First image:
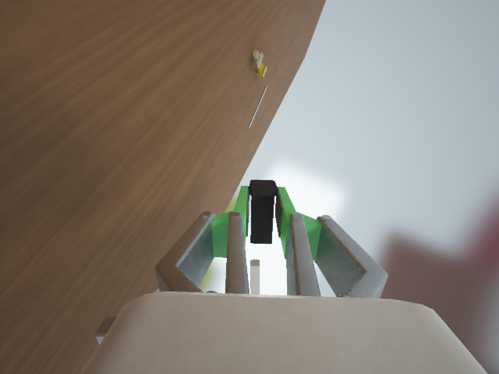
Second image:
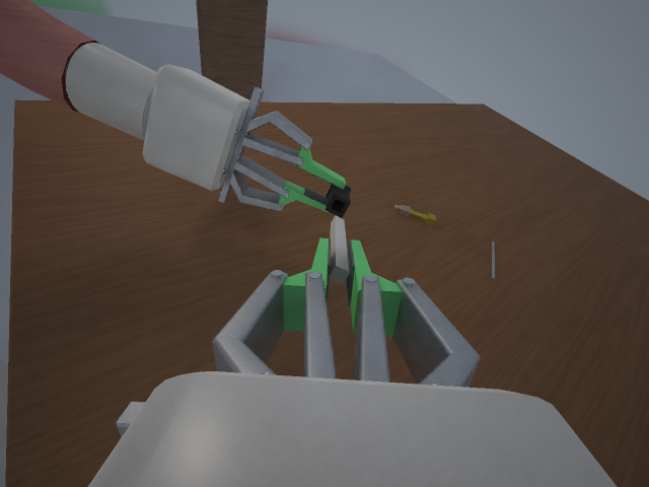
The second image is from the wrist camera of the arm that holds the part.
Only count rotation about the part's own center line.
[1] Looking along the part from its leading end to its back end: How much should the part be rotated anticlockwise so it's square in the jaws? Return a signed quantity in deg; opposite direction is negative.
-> -25

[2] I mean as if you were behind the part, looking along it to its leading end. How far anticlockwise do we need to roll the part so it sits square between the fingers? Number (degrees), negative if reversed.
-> 25

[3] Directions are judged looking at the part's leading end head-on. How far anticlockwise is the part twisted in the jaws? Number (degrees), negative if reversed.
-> 25
